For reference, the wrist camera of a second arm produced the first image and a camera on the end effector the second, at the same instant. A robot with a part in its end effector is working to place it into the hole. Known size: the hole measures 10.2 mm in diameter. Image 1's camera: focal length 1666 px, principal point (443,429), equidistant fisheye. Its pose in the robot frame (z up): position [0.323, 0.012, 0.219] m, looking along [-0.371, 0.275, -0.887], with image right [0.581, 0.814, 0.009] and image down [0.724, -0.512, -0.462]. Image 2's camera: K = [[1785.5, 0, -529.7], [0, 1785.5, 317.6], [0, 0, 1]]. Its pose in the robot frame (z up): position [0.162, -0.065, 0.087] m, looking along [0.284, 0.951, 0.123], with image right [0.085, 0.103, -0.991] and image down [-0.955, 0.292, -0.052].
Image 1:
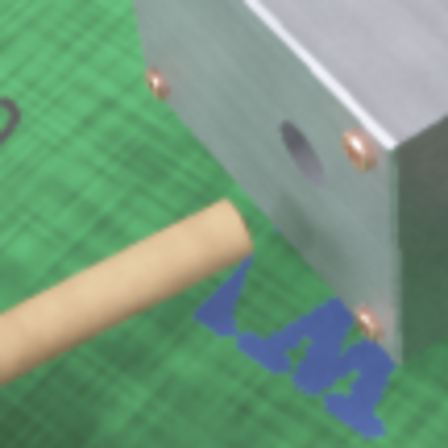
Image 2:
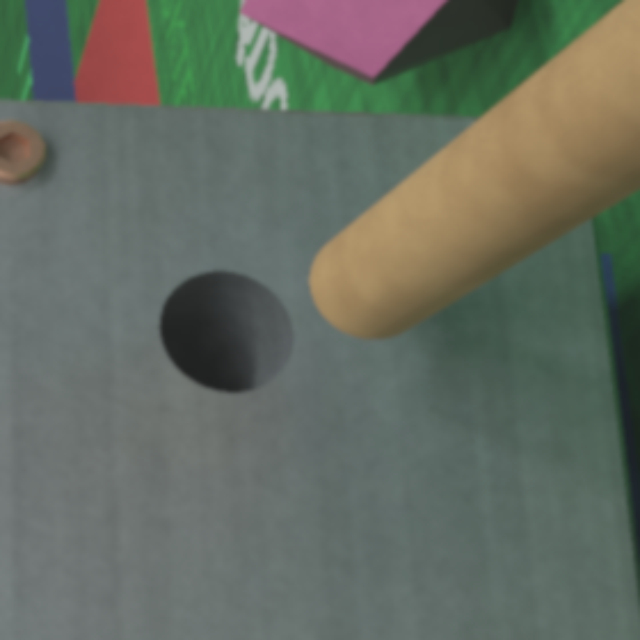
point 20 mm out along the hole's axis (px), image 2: (313,236)
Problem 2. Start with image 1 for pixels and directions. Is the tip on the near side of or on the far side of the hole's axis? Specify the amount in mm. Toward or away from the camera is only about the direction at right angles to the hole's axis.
far side, 6 mm
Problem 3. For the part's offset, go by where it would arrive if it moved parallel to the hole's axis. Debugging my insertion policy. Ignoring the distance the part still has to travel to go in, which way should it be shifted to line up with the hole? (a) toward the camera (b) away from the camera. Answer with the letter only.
a
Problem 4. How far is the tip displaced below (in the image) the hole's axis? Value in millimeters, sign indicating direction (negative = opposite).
4
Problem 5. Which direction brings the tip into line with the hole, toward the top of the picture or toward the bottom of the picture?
up
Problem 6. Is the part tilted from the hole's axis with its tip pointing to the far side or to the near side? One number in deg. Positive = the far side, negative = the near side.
-2
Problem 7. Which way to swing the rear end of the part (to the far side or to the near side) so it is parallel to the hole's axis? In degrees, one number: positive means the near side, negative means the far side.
2
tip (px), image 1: (239,226)
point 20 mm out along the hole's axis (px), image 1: (175,232)
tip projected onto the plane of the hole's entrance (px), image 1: (306,185)
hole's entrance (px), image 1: (302,154)
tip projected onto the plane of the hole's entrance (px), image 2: (316,334)
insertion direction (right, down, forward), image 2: [0.10, 0.33, 0.94]
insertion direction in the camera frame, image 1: [0.79, -0.54, 0.29]
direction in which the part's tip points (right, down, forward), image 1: [0.84, -0.47, 0.26]
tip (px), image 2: (367,286)
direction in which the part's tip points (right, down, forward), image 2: [0.12, 0.24, 0.96]
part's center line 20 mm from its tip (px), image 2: (486,202)
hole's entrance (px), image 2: (226,331)
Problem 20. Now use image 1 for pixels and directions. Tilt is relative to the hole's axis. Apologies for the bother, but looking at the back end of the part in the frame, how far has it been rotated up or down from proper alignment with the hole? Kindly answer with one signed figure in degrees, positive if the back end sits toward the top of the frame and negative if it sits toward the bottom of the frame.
+5°
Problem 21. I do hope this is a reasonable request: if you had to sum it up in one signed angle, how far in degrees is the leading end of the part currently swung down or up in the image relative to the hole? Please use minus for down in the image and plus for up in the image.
-5°
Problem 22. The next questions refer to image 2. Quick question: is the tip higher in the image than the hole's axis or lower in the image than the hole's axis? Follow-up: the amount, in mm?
0 mm
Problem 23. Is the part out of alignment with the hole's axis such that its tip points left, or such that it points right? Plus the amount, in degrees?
right, 1°
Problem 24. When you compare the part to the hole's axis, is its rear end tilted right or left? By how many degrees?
left, 1°
